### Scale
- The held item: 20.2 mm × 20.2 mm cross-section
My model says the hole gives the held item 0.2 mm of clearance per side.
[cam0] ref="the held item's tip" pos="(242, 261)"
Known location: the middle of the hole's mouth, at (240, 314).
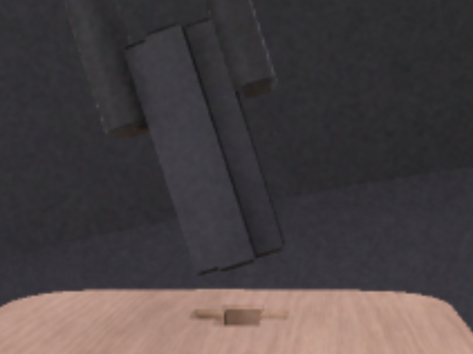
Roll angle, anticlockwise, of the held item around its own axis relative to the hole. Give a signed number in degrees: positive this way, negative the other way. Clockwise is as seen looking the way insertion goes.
0

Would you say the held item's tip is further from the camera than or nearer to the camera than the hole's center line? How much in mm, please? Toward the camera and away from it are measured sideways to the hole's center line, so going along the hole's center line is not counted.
Hard to tell from this view: probably between 6 mm nearer and 4 mm further. I'd look again from closer, or from another side.

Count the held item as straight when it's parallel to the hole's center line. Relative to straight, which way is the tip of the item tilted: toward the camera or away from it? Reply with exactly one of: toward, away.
toward

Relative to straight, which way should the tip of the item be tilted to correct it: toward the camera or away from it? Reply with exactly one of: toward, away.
away

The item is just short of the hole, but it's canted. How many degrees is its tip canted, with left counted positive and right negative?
-17°

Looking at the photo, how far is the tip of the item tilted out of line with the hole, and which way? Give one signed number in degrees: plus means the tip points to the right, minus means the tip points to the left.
17°

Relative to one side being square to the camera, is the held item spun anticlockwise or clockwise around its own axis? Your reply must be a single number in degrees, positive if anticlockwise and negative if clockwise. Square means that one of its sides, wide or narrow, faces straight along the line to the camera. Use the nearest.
-7
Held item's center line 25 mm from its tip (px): (208, 155)
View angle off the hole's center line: 78°
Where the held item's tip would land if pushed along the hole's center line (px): (243, 312)
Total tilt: 17°
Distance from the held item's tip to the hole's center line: 2 mm
